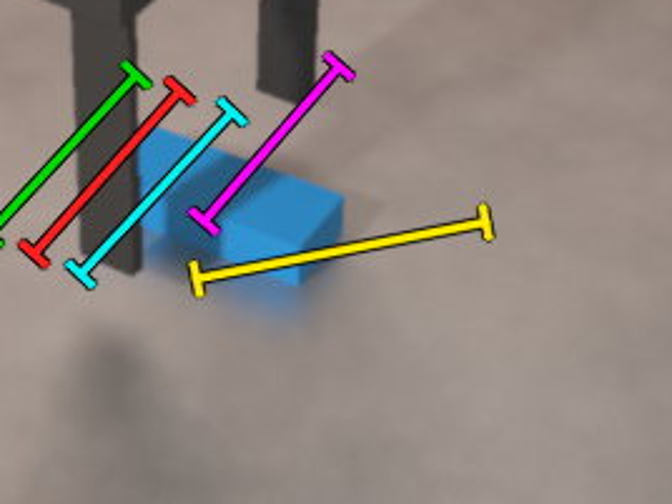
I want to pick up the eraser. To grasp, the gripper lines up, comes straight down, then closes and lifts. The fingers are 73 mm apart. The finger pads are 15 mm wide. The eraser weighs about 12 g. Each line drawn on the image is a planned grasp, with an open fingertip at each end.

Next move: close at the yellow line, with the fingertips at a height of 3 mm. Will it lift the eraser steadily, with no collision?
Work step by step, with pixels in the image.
Open fingertips: (196, 278) and (485, 222)
Way in: clear.
The fingers overlap it by 9 mm from their tips.
They only catch its edge, so the first finger pushes it aside.
Answer: No.
